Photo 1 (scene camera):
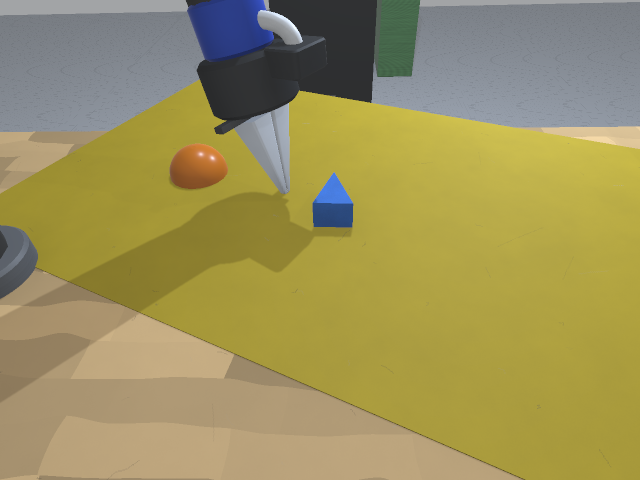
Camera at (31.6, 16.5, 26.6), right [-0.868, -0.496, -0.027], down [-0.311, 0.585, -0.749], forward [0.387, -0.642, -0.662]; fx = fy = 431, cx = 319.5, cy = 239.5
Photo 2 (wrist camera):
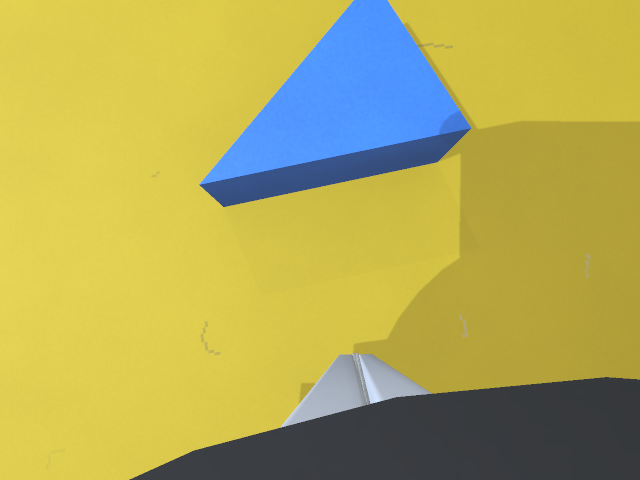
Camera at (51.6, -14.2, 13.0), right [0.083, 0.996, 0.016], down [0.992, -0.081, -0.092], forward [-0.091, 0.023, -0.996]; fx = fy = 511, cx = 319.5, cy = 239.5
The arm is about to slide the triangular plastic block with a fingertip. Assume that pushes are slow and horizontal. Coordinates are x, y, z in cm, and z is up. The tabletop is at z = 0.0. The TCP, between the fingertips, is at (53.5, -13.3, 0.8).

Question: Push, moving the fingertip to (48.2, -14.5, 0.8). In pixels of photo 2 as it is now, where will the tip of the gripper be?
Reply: (284, 148)

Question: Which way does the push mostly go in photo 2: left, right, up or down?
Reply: up

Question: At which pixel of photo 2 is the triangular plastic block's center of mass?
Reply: (344, 118)

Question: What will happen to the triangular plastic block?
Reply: It slides, and turns clockwise by about 25° (seen from above).

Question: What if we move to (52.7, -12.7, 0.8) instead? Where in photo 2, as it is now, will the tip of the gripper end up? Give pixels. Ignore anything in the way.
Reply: (376, 328)

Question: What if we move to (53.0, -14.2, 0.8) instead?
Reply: (314, 346)

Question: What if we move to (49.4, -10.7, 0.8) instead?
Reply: (445, 186)

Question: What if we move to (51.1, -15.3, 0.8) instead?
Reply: (262, 272)
